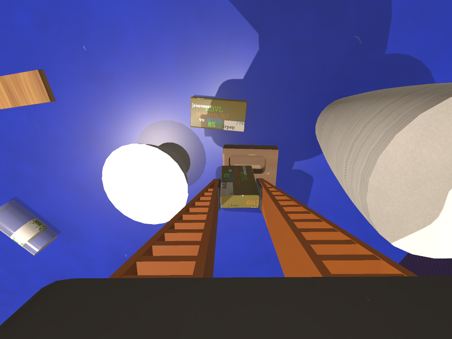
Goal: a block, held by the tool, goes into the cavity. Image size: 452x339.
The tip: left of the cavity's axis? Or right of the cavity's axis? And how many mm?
Left, 8 mm
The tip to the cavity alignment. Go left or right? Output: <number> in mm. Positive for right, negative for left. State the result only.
8
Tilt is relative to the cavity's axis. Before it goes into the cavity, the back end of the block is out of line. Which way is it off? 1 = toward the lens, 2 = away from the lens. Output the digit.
2
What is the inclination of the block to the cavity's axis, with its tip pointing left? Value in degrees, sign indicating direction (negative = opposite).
7
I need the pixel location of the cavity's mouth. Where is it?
(247, 164)
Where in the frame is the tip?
(236, 170)
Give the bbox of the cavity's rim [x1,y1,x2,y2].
[228, 154, 266, 174]
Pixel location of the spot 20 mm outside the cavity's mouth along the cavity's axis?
(246, 173)
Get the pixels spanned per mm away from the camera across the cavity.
1.1
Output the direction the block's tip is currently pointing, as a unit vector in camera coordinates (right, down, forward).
[0.00, -0.42, 0.91]
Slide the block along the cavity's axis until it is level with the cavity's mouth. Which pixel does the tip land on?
(237, 165)
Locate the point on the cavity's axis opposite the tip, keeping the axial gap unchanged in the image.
(246, 169)
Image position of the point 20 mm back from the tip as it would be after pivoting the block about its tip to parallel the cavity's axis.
(234, 180)
